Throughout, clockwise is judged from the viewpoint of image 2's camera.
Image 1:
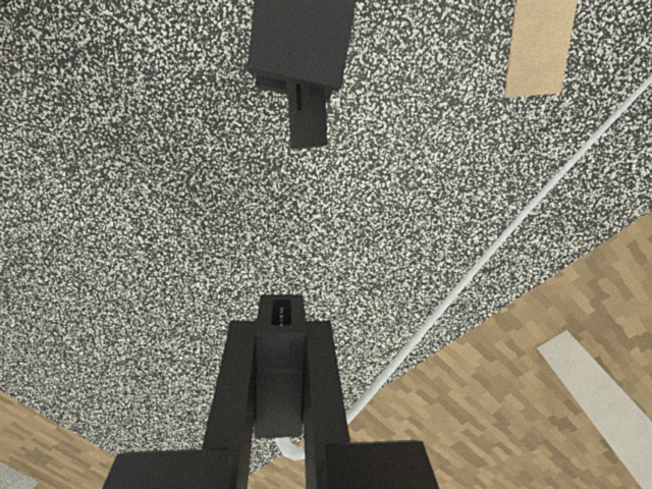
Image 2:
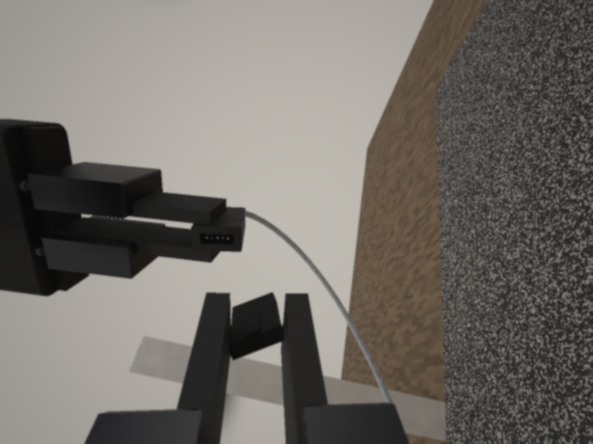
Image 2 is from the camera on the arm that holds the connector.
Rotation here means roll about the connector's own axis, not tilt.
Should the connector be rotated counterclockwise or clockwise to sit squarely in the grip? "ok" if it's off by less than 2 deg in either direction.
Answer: Clockwise
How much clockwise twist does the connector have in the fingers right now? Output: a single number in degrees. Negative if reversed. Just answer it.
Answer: -22
